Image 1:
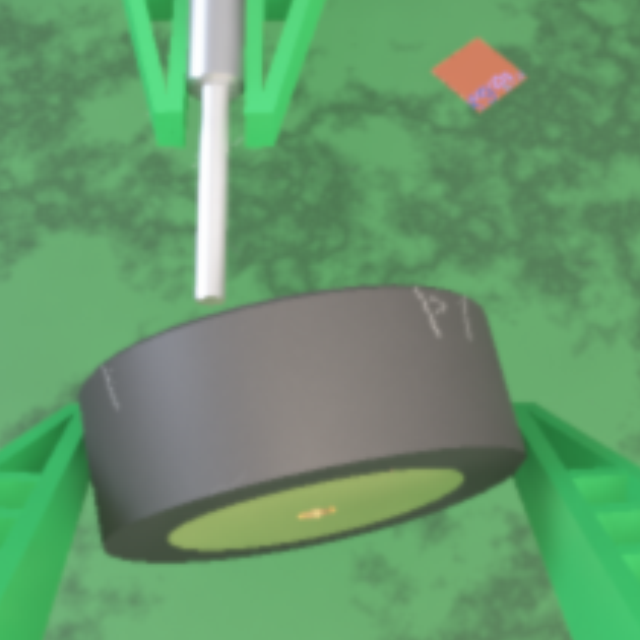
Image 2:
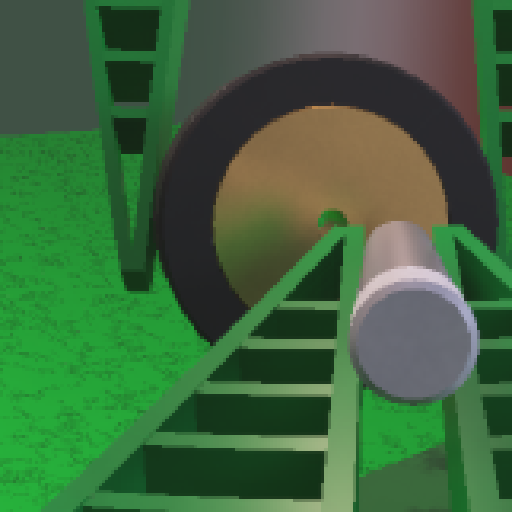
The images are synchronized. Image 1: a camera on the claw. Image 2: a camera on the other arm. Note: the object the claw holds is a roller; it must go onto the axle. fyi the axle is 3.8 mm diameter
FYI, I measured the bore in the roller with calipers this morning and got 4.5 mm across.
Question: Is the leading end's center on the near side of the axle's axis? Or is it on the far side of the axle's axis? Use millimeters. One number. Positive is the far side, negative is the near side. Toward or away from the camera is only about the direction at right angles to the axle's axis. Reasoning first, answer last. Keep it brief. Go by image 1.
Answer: Leading end at [283, 363], axle at [210, 300]
Gap along the axis ≈ 8.7 mm
Pushed straight on, it lands at [283, 297]
Its miss has a component of 4.0 px to the near side
Scale that way ≈ 2.63 px/mm
Offset = 4.0 / 2.63 = 1.5 mm
Final answer: -1.5

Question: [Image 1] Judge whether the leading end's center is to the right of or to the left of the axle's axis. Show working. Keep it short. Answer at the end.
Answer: Leading end at [283, 363], axle at [210, 300]
Gap along the axis ≈ 8.7 mm
Pushed straight on, it lands at [283, 297]
Its miss has a component of 73.1 px right
Scale that way ≈ 7.95 px/mm
Offset = 73.1 / 7.95 = 9.2 mm
Final answer: right

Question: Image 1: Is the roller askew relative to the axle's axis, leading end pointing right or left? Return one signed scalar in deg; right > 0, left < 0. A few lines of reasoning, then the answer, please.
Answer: Leading end at [283, 363]
10 mm back along its center line: [300, 439]
If it were straight, that would be at [283, 441]
The difference has a component of 16.7 px right
At about 8.33 px/mm, that's 16.7 / 8.33 = 2.0 mm
Its tail end leans asin(2.0 / 10) = 12° that way, so its leading end points left
Final answer: -12

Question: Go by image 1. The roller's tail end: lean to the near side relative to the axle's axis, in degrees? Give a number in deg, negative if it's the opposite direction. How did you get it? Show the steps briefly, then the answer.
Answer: Leading end at [283, 363]
10 mm back along its center line: [300, 439]
If it were straight, that would be at [283, 441]
The difference has a component of 0.2 px to the near side
At about 1.92 px/mm, that's 0.2 / 1.92 = 0.1 mm
Its tail end leans asin(0.1 / 10) = 1° that way, so its leading end points to the far side
Final answer: 1
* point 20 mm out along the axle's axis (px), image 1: [207, 453]
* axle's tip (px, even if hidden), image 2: [396, 237]
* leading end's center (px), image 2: [332, 224]
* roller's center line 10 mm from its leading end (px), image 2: [321, 220]
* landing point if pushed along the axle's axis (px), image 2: [330, 228]
